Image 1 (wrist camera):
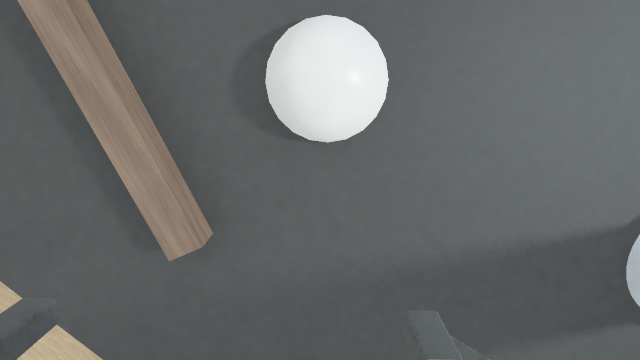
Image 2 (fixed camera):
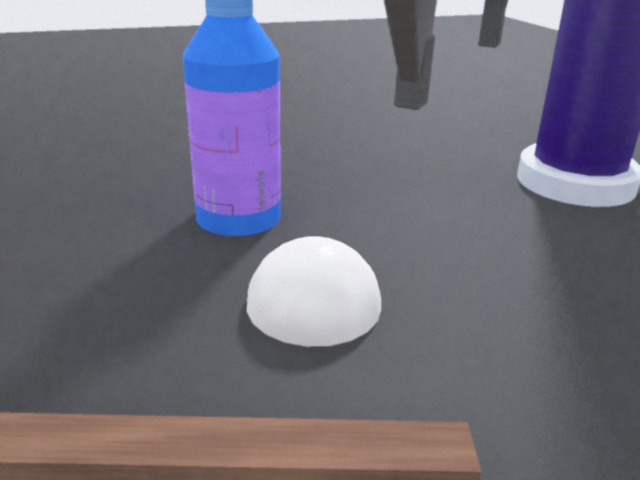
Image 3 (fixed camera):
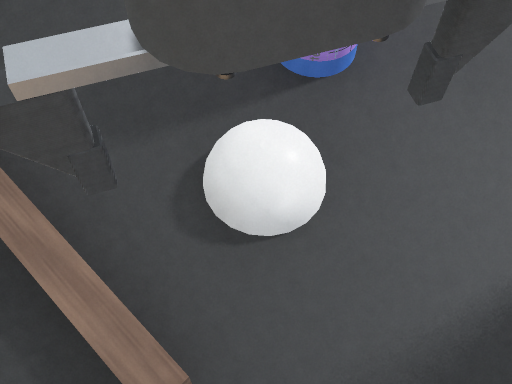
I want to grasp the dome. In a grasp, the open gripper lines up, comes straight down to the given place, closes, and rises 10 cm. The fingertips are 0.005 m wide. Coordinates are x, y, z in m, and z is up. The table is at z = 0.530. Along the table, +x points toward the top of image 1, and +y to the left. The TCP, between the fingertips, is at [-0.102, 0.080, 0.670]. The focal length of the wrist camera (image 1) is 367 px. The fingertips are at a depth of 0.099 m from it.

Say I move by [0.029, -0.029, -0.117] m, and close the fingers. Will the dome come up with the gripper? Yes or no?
No

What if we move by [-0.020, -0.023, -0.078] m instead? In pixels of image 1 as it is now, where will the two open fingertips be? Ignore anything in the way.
[222, 255] and [412, 262]

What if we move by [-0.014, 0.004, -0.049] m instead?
[137, 272] and [364, 280]

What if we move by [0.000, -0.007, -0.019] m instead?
[120, 276] and [410, 286]

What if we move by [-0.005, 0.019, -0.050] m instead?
[100, 250] and [329, 258]

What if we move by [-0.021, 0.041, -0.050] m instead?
[52, 286] and [276, 294]

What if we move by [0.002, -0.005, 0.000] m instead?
[74, 302] and [420, 313]
